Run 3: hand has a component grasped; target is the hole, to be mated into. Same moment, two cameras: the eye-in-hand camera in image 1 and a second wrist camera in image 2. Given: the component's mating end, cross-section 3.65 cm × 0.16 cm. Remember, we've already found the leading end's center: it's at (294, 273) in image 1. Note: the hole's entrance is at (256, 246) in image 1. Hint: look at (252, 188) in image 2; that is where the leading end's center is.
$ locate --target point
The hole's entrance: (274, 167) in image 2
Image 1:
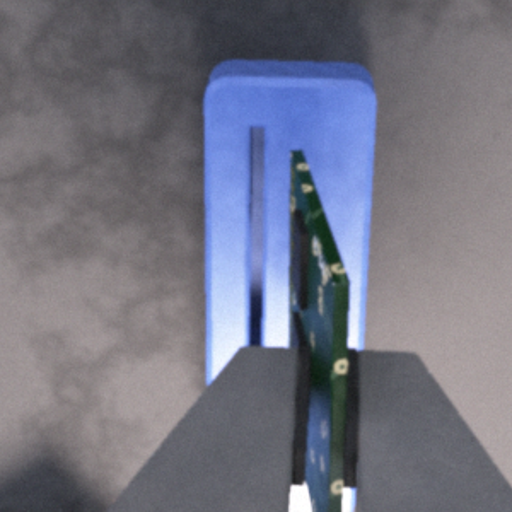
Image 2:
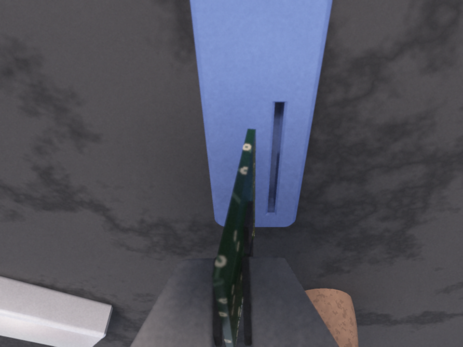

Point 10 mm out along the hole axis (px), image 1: (251, 289)
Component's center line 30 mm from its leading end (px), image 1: (336, 438)
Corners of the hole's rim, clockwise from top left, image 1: (249, 128), (264, 128), (261, 354), (248, 354)
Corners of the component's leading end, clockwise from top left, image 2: (247, 127), (256, 128), (255, 231), (249, 230)
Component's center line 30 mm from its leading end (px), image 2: (226, 320)
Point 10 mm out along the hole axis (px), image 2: (277, 199)
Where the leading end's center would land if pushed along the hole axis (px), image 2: (251, 168)
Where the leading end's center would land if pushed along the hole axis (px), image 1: (295, 246)

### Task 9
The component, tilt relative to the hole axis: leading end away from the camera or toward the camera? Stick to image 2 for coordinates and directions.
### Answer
Toward

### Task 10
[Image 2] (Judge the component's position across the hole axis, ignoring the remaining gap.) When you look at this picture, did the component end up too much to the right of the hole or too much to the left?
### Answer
left

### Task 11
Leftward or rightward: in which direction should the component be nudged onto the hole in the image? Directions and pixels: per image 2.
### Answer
Rightward
